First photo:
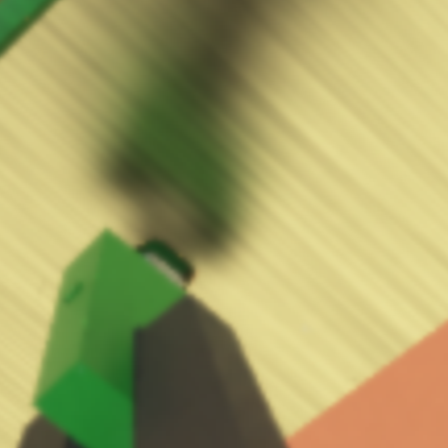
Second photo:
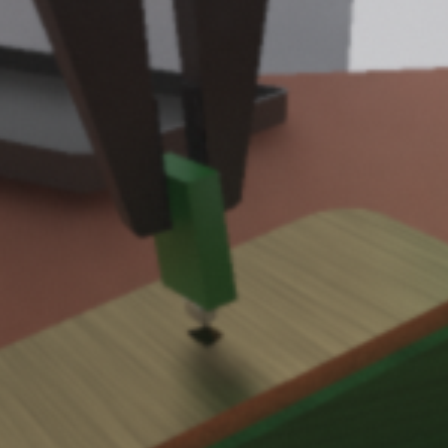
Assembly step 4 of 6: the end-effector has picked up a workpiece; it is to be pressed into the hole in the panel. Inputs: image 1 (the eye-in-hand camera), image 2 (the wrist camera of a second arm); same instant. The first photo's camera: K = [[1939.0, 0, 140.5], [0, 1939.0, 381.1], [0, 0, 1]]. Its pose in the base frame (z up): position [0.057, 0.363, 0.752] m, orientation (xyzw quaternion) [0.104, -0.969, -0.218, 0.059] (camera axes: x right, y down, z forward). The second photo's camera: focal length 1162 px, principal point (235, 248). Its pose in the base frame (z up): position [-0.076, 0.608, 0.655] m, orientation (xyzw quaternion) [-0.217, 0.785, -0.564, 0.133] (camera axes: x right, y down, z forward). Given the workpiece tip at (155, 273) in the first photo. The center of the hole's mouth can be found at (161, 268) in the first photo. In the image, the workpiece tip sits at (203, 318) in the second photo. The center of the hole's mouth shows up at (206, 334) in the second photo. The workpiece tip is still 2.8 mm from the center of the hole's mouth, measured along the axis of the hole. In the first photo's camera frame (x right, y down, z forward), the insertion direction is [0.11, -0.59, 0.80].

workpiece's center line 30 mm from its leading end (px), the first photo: (129, 438)
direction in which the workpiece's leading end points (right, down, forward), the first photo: [0.08, -0.53, 0.84]
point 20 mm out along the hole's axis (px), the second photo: (185, 241)
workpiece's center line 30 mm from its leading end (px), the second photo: (178, 169)
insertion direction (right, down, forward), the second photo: [0.18, 0.88, 0.44]
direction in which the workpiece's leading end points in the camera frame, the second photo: [0.14, 0.91, 0.38]
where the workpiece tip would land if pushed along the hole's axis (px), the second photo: (206, 331)
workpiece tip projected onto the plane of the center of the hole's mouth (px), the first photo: (158, 258)
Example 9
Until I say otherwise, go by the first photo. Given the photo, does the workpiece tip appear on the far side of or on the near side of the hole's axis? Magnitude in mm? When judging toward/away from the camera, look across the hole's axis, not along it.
near side, 1.1 mm
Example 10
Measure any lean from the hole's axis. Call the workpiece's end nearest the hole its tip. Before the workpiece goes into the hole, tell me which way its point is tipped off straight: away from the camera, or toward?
Away
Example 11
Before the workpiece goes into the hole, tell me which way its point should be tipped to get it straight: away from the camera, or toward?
Toward
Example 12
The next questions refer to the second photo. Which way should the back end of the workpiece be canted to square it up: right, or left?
It should be canted left.
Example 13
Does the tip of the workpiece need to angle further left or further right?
Further right
